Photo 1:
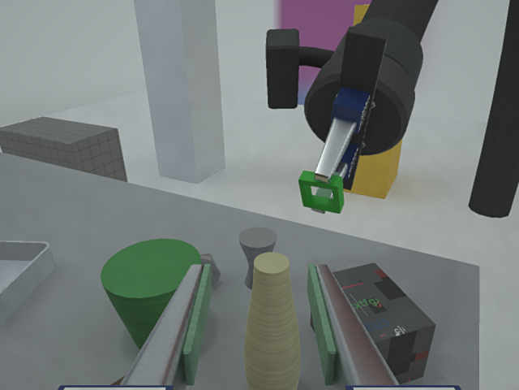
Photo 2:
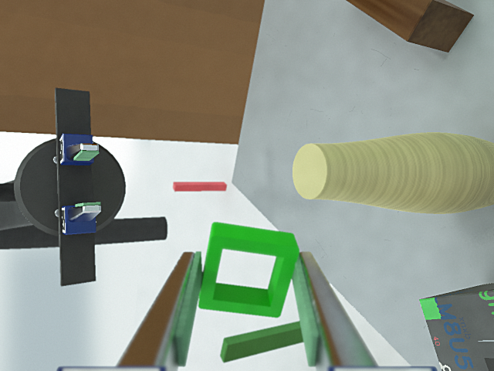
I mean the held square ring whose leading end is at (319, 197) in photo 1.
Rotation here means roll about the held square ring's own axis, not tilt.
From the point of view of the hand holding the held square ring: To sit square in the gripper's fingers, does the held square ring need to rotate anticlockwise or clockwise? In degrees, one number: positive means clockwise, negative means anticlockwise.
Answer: -11

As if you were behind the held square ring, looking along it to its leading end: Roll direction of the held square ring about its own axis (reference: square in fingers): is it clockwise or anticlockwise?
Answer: Clockwise

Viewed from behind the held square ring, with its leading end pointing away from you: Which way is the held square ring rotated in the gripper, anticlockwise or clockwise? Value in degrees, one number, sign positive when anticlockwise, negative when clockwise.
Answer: -11

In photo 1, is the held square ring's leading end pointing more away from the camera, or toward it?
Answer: Toward
